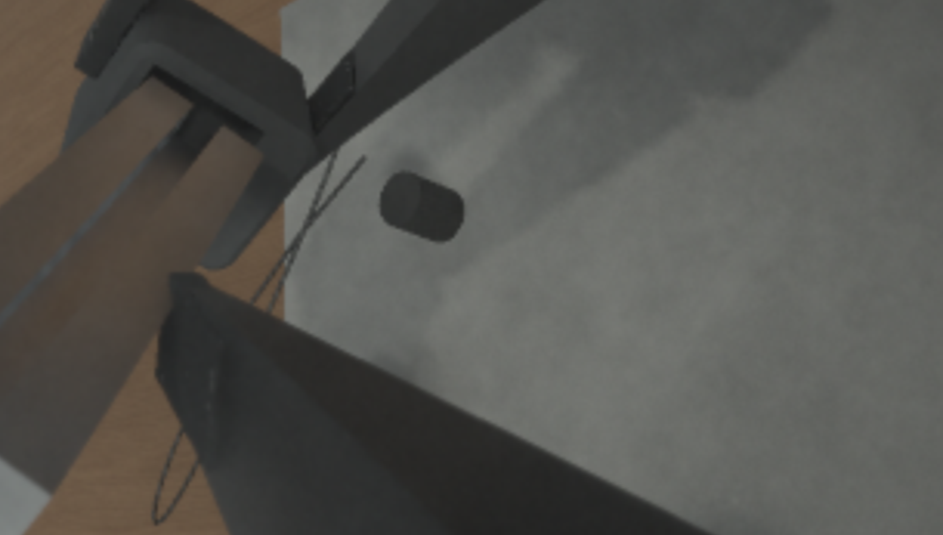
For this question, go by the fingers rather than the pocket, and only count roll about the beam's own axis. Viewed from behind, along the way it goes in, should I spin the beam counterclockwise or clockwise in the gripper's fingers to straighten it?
counterclockwise
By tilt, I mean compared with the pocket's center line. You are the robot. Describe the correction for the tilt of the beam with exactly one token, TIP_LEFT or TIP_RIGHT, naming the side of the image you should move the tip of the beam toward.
TIP_LEFT
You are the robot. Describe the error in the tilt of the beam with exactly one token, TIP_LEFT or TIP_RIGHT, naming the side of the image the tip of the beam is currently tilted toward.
TIP_RIGHT
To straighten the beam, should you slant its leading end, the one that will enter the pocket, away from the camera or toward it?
toward
